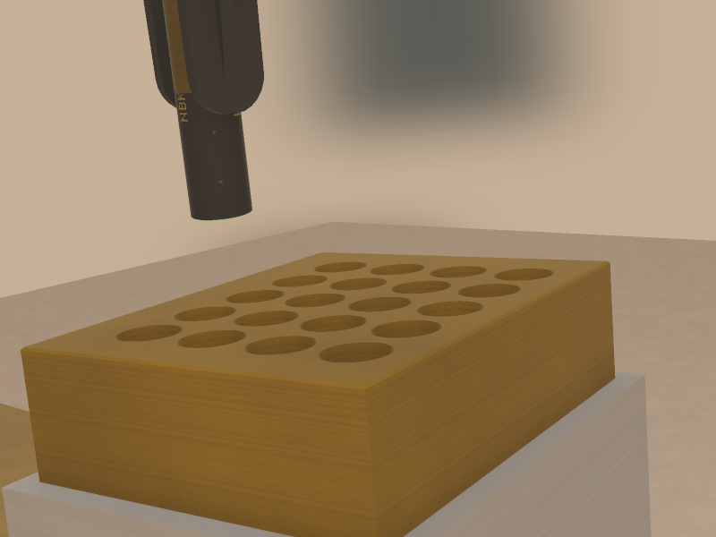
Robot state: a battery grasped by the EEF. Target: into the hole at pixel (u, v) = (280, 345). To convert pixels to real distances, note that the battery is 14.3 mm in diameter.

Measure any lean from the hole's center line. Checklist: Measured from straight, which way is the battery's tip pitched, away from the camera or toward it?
The tip is pitched 4° away from the camera.

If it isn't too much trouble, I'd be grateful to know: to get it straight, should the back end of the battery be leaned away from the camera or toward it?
Away

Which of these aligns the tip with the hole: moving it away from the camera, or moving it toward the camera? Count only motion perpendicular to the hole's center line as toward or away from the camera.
toward

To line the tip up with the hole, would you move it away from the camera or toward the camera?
toward

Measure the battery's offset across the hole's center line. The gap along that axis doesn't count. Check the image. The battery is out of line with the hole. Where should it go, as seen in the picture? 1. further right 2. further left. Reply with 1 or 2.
1

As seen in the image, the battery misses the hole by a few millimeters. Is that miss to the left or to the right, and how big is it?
To the left, 10 mm

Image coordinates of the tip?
(221,214)

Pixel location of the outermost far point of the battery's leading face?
(221,208)

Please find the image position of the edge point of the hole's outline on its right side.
(316,341)

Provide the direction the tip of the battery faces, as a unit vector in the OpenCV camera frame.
[0.09, 0.96, 0.25]

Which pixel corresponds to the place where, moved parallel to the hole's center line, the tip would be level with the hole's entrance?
(235,343)

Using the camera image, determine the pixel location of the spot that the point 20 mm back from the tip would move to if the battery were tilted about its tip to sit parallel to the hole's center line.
(212,127)

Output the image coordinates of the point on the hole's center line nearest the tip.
(267,213)
